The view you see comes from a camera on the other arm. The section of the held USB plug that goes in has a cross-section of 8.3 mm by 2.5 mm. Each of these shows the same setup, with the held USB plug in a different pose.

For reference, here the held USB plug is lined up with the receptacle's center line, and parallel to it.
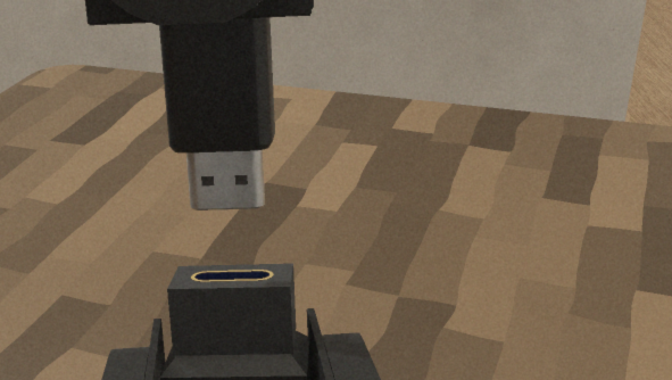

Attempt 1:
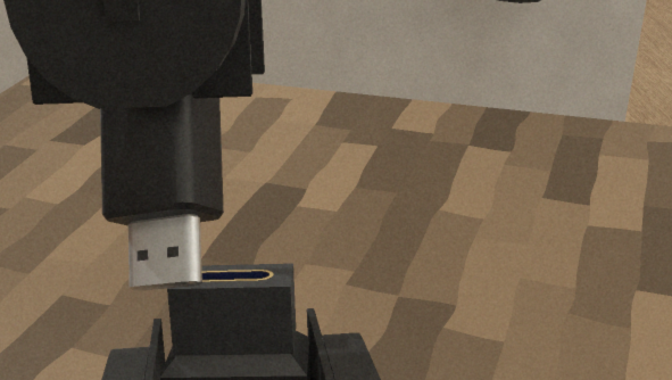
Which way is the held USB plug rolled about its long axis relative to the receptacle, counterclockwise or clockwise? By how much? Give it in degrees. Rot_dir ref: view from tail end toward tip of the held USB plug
22° clockwise
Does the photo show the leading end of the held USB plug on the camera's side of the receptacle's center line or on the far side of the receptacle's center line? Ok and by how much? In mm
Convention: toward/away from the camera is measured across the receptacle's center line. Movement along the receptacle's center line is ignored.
9.9 mm to the camera's side
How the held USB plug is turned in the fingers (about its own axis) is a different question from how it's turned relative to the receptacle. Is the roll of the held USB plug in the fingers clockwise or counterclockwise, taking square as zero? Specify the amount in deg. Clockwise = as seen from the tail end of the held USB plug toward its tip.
22° clockwise
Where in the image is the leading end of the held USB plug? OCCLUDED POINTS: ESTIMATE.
[165, 287]
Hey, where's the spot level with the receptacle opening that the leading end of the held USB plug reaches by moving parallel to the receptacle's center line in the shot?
[167, 312]
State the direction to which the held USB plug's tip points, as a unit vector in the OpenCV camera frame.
[0.04, 0.99, -0.11]

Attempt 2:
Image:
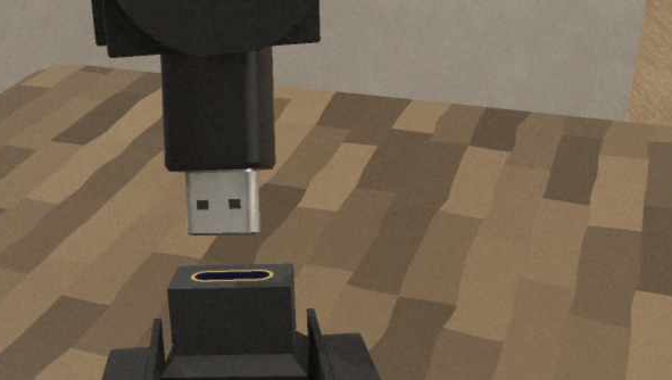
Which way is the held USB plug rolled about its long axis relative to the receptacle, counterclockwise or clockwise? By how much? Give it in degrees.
11° clockwise
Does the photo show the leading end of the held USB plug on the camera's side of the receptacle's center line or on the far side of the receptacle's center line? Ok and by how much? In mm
1.5 mm to the camera's side
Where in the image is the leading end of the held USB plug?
[223, 234]
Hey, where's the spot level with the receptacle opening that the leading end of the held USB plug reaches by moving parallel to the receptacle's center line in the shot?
[226, 280]
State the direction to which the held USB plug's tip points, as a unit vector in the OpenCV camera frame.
[0.03, 1.00, 0.09]

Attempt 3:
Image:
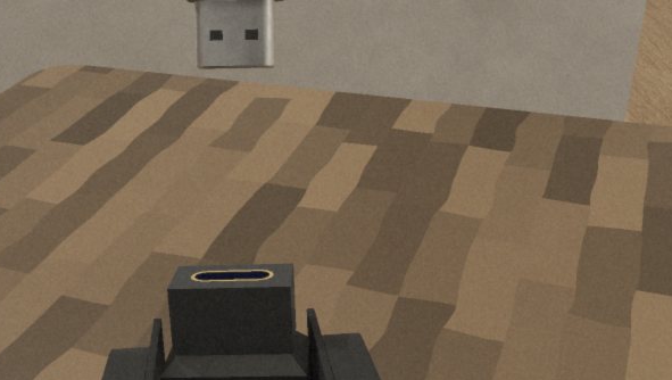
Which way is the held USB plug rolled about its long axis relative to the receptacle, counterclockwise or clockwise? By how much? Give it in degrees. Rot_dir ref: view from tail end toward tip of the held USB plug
0°
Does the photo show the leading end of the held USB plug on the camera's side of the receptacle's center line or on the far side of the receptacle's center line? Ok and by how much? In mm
0.2 mm to the camera's side
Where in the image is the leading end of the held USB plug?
[235, 68]
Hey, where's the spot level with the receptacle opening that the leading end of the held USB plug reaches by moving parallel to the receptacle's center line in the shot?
[247, 275]
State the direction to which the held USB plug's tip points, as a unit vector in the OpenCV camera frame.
[0.01, 0.98, 0.19]

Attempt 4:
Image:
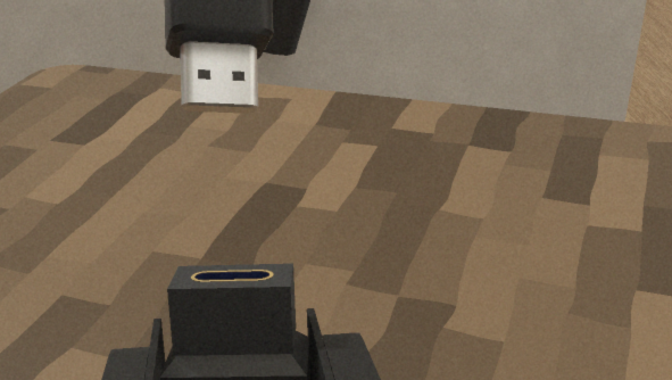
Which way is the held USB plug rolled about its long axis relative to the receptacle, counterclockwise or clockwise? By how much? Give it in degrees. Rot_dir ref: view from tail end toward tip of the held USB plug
17° counterclockwise
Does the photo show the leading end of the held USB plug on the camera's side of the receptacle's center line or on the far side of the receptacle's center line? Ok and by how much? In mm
0.0 mm
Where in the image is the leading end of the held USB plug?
[220, 109]
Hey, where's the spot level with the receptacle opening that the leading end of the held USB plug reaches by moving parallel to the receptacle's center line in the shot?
[231, 275]
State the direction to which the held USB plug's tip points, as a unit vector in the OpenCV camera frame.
[0.03, 0.99, -0.14]

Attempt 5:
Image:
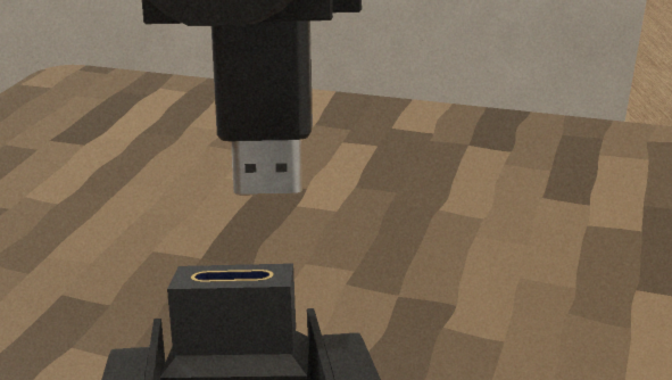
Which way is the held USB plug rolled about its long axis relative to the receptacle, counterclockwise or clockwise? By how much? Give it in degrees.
1° clockwise
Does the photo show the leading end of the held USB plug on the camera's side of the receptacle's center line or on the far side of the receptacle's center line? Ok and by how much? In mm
9.3 mm to the far side
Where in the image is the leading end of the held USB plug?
[267, 193]
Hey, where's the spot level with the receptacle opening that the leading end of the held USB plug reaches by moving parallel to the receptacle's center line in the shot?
[270, 248]
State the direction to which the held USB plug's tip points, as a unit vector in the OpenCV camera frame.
[0.04, 0.95, 0.30]

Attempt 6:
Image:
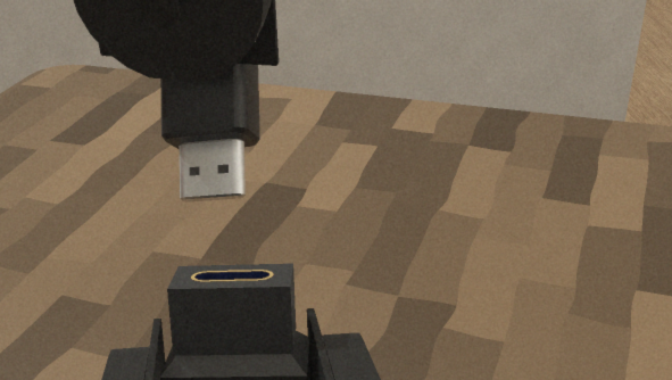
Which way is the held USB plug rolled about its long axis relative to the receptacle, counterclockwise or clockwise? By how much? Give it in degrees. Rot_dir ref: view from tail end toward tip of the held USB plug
10° clockwise
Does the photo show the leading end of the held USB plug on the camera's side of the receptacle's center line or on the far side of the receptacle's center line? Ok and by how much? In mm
10.9 mm to the far side
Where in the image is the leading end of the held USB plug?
[212, 198]
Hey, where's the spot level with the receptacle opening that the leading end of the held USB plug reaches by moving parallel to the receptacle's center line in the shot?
[216, 247]
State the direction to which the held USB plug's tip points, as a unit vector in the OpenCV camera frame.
[0.03, 1.00, -0.09]

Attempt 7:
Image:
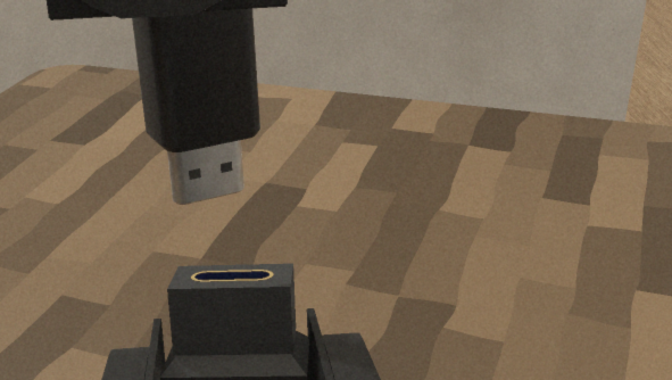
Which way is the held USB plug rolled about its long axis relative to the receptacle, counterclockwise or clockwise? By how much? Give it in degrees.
28° counterclockwise
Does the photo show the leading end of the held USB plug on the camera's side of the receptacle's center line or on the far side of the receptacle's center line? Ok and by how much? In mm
0.4 mm to the far side
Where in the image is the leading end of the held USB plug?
[209, 195]
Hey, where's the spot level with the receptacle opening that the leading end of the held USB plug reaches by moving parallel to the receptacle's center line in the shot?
[214, 276]
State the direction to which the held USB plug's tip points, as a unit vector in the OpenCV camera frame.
[0.06, 0.89, 0.46]
